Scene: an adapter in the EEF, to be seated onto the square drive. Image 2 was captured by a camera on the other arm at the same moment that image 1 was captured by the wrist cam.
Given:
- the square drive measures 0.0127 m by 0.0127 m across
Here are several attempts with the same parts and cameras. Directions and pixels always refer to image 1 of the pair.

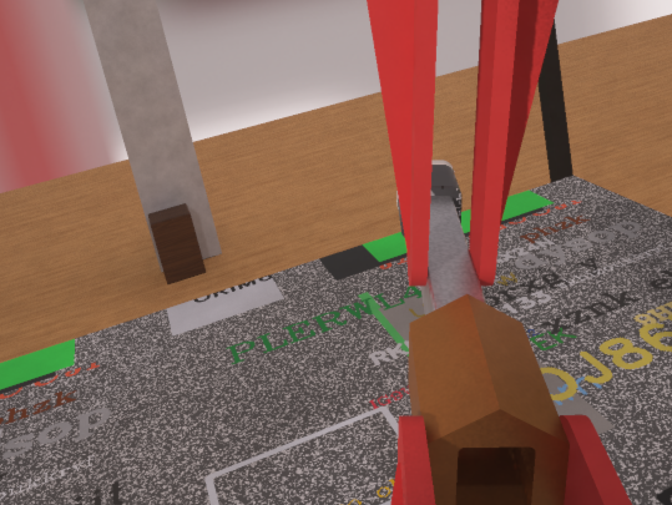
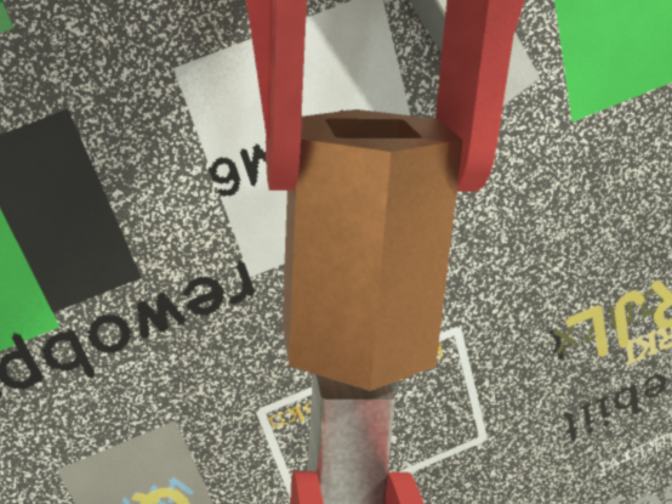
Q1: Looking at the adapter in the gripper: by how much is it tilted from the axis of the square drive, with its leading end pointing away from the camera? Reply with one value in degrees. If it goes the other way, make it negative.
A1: 0
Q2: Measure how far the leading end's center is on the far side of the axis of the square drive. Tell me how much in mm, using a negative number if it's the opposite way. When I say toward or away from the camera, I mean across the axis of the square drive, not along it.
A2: 0.0
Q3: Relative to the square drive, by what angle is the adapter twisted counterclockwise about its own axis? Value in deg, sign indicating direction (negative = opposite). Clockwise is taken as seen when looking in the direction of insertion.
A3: 0
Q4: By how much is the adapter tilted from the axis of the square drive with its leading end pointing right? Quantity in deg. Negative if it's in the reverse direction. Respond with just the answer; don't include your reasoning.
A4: 0
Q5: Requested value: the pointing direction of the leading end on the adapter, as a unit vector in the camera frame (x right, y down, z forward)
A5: [-0.02, -0.29, 0.96]

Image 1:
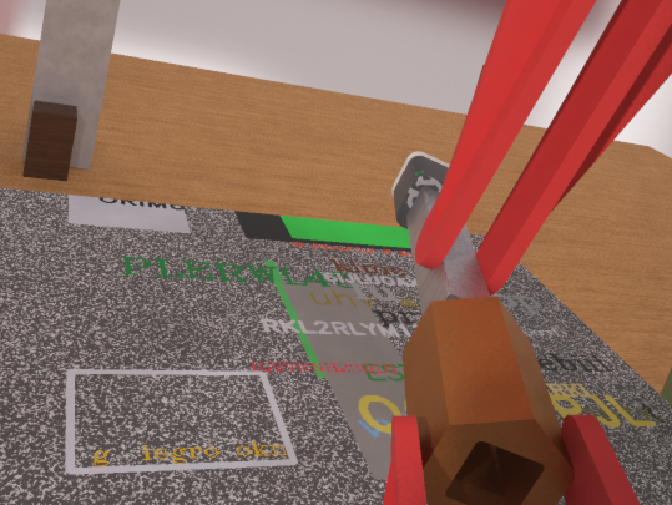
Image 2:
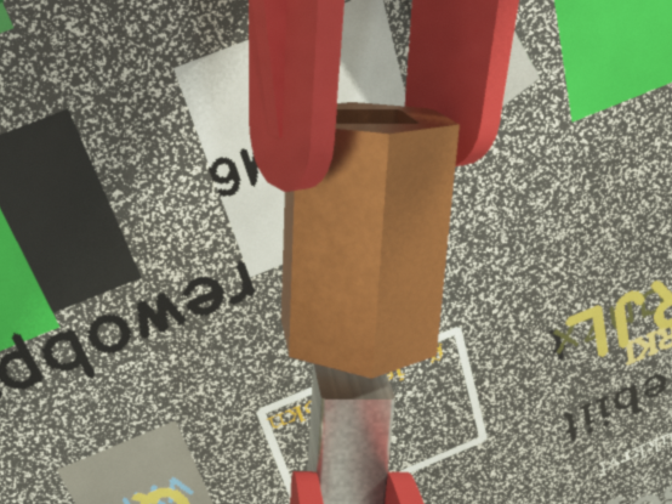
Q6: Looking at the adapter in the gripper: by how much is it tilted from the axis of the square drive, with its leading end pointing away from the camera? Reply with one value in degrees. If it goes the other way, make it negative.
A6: -2
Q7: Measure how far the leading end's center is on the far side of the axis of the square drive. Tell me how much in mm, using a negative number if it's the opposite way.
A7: 0.1
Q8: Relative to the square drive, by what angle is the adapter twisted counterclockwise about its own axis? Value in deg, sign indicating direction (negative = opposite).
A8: 1
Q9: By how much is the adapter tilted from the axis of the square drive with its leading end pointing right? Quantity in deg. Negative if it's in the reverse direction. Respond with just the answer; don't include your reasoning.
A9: 1
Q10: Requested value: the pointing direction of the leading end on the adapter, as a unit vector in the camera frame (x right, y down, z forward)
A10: [0.00, -0.32, 0.95]

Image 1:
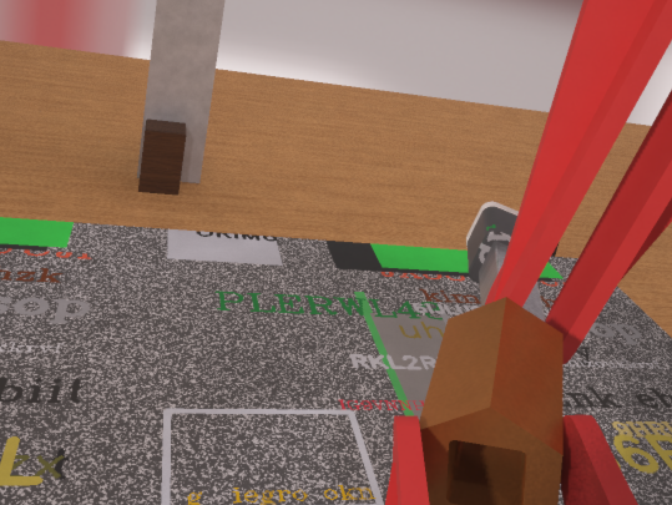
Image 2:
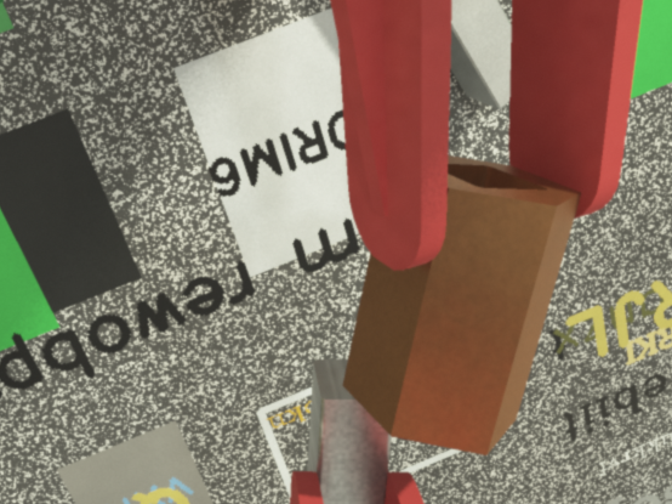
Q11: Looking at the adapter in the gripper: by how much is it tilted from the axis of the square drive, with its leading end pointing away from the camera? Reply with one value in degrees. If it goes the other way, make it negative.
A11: 2
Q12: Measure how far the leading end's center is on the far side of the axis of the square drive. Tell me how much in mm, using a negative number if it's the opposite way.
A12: -14.2
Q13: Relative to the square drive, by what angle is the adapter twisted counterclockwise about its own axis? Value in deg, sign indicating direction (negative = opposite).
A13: 21
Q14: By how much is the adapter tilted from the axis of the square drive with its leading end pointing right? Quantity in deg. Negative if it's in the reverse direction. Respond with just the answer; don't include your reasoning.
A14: 8
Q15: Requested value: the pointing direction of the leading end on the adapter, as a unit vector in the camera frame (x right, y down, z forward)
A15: [0.24, -0.27, 0.93]

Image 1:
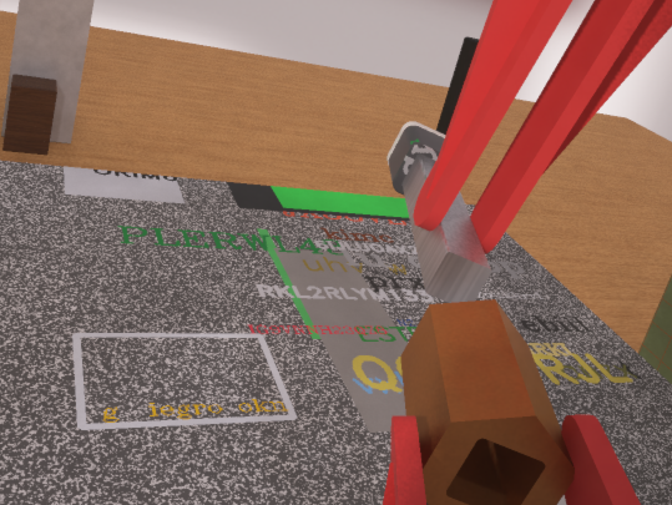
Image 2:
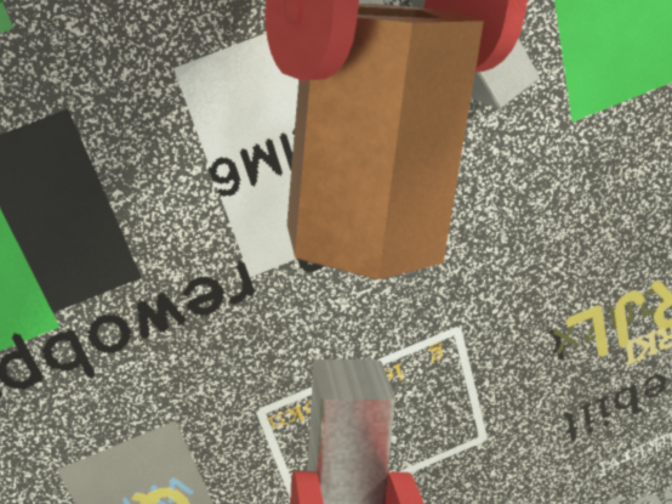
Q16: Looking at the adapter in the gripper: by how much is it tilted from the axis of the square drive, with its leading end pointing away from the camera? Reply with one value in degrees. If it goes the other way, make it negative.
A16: 2
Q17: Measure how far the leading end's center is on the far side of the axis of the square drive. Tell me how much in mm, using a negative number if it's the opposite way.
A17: 2.6
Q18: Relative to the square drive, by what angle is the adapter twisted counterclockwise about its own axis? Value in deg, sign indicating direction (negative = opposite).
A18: 1
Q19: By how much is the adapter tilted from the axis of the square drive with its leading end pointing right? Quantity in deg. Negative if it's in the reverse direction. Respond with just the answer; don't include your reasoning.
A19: 1
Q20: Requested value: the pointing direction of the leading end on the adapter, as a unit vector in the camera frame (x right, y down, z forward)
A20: [-0.02, -0.29, 0.96]

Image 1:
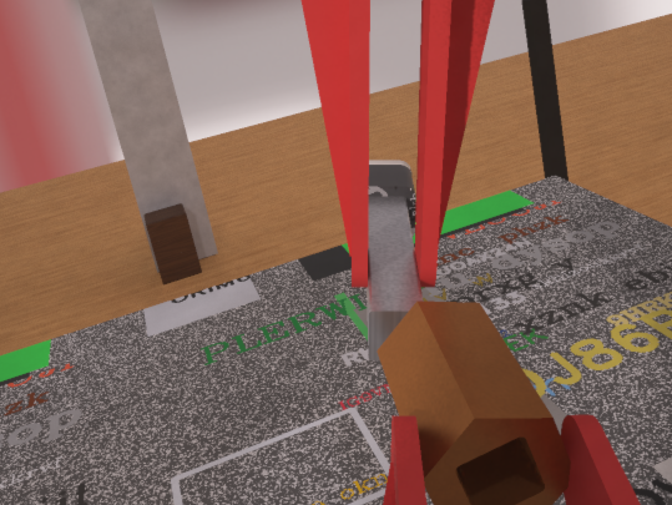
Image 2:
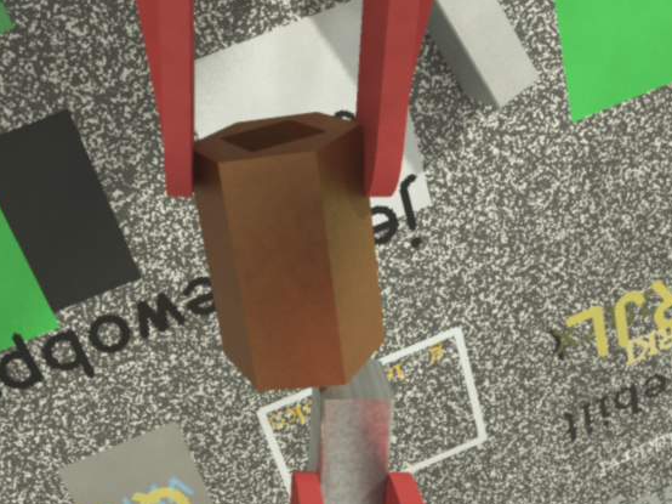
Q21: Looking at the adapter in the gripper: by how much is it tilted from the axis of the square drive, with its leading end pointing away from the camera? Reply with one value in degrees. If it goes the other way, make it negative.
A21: -2
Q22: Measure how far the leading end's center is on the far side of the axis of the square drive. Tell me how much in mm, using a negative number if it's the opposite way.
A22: 1.4
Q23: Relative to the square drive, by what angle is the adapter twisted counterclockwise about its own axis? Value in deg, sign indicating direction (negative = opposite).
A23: 23
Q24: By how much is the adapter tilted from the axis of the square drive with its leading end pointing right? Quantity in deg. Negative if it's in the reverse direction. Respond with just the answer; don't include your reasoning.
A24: -10
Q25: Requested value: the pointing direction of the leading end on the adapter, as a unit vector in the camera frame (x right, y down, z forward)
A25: [-0.19, -0.29, 0.94]
